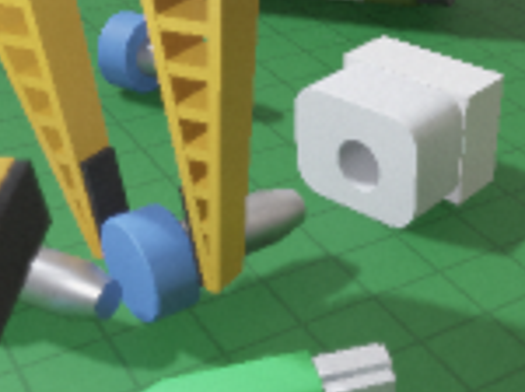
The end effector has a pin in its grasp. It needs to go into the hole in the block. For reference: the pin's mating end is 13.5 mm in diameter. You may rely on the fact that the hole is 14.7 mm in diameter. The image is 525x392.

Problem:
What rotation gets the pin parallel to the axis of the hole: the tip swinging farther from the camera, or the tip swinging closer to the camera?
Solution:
Farther
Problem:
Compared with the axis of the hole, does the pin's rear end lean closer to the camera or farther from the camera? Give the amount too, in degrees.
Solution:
Farther, 8 degrees
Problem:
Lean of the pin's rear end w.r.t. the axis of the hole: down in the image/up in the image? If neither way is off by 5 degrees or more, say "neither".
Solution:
Up
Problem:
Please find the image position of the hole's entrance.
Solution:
(358, 165)
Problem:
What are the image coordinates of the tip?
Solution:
(295, 206)
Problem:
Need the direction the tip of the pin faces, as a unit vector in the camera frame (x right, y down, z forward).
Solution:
[0.74, -0.35, 0.58]
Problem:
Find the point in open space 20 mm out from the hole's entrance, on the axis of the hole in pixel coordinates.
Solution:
(307, 195)
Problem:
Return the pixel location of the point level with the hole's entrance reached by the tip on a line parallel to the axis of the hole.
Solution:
(358, 168)
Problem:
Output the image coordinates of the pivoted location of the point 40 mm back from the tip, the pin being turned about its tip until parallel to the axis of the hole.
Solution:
(171, 281)
